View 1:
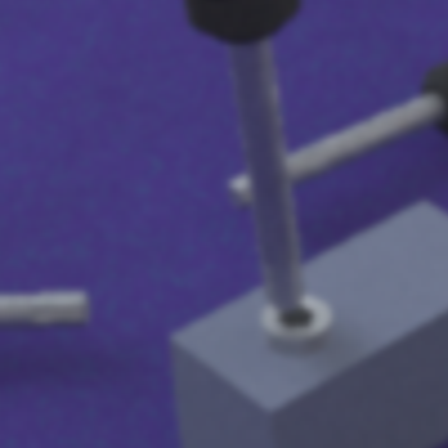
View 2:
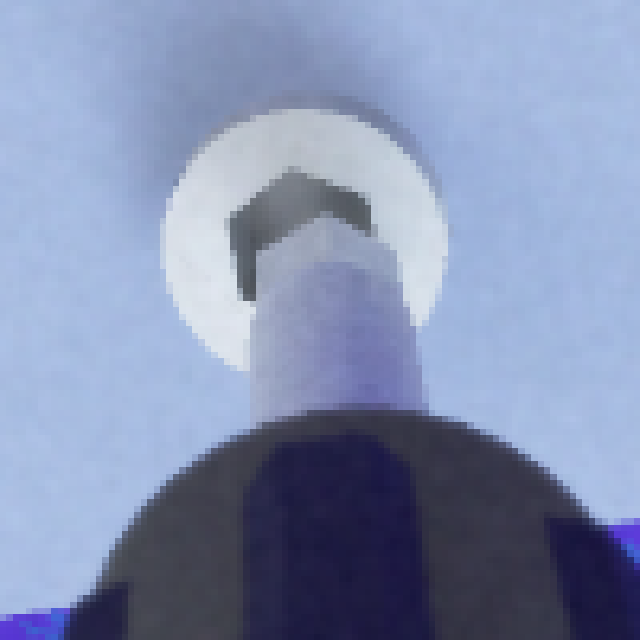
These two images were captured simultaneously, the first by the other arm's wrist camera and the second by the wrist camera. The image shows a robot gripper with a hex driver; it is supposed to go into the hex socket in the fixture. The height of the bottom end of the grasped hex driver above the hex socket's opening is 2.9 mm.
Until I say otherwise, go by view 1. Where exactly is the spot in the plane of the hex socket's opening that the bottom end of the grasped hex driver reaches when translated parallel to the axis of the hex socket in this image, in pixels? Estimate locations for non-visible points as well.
(287, 315)

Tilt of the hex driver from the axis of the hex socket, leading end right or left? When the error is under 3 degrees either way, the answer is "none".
right

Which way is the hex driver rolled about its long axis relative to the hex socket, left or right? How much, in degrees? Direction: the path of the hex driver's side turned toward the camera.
9 degrees left

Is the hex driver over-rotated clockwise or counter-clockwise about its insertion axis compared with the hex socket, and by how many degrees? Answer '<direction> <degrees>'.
clockwise 9

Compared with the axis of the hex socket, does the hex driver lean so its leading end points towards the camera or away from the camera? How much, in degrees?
2 degrees away

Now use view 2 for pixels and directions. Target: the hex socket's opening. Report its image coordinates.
(304, 248)

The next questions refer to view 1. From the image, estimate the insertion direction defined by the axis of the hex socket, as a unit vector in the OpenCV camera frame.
[0.04, 0.74, 0.67]

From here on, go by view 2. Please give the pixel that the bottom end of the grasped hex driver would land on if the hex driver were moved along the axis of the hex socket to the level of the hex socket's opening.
(331, 274)

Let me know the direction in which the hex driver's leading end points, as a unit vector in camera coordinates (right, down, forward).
[-0.08, -0.17, 0.98]

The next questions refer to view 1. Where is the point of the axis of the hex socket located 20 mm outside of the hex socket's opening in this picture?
(290, 217)

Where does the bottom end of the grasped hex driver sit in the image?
(286, 301)

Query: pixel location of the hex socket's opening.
(296, 316)

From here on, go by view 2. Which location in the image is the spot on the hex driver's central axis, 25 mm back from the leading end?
(340, 436)

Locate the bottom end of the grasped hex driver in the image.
(327, 289)

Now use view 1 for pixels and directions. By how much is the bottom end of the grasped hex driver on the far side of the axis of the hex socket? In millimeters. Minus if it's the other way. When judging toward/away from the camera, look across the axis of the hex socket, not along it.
0.4

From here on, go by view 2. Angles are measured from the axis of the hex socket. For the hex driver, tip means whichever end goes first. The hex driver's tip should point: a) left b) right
b

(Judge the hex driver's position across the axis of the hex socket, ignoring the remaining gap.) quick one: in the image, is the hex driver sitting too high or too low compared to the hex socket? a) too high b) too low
b

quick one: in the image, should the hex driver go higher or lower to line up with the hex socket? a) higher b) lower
a
